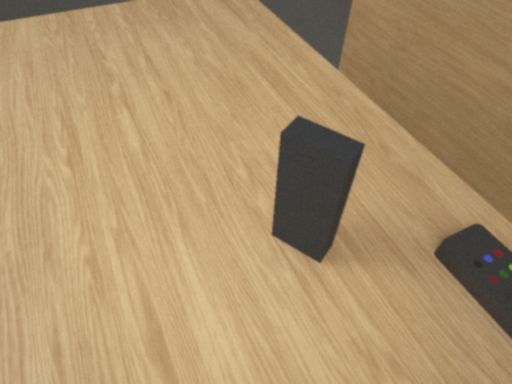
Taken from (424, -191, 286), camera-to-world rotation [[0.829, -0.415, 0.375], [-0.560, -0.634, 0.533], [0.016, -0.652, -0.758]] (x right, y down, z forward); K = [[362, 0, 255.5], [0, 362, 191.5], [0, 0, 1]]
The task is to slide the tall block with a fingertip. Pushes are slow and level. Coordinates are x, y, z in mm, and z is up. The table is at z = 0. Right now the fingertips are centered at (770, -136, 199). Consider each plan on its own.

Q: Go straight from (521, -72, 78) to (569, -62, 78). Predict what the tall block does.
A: It starts to tip over.

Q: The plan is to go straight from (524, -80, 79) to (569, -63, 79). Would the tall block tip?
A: Yes.
